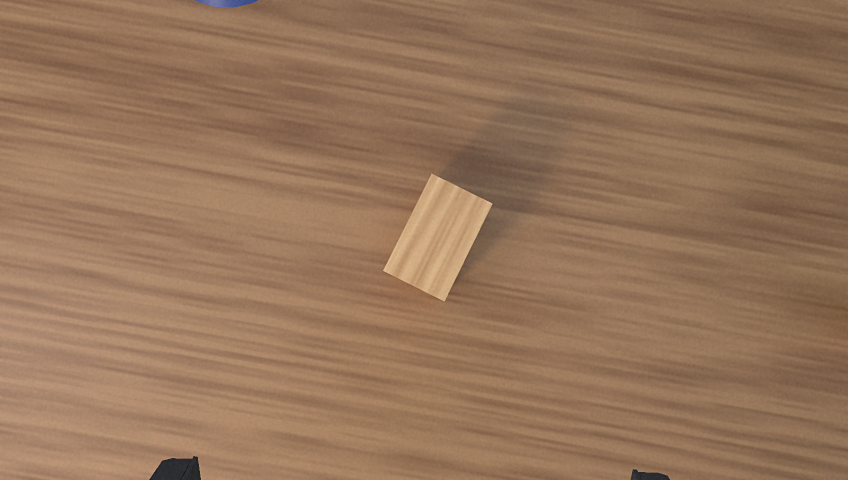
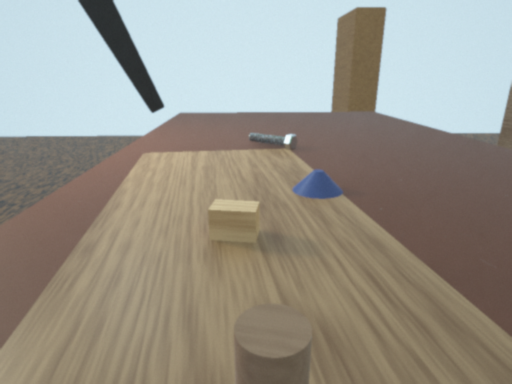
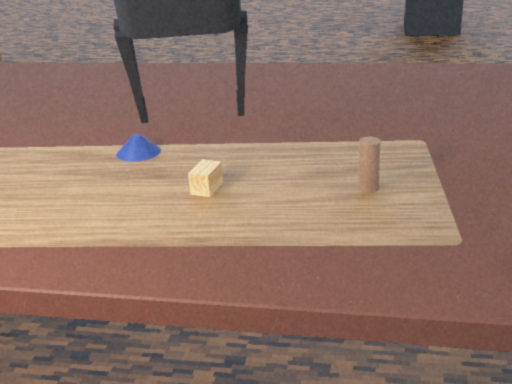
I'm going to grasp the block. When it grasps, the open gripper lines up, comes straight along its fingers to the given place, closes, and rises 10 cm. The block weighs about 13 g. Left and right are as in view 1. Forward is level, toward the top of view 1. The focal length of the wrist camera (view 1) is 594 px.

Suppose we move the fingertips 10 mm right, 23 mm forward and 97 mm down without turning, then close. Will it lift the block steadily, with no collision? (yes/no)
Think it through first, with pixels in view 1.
Open fingertips: (327, 316) and (564, 323)
Their height above the table: 8 mm
Way in: clear.
Between the pads: nothing. They close 5 mm to the side of it.
Answer: no

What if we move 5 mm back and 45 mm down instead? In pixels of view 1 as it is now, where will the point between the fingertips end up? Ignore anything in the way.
(416, 439)
